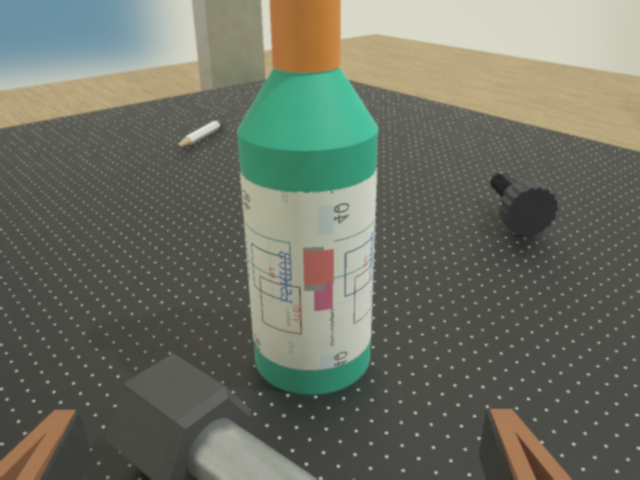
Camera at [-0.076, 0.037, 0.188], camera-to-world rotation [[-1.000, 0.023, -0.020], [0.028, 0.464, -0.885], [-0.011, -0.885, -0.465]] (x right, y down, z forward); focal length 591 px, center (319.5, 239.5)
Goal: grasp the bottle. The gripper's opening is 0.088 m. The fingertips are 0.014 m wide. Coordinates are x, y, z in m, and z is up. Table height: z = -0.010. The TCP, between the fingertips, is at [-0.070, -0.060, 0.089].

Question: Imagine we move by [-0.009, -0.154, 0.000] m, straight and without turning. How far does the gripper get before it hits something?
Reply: All the way

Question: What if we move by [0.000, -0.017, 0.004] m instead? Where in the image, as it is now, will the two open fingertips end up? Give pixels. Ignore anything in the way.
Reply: [105, 370] and [465, 369]

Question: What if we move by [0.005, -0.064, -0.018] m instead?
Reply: [144, 330] and [409, 329]

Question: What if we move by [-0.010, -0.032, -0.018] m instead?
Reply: [168, 396] and [477, 395]

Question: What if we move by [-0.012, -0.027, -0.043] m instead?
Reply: [184, 469] and [481, 469]
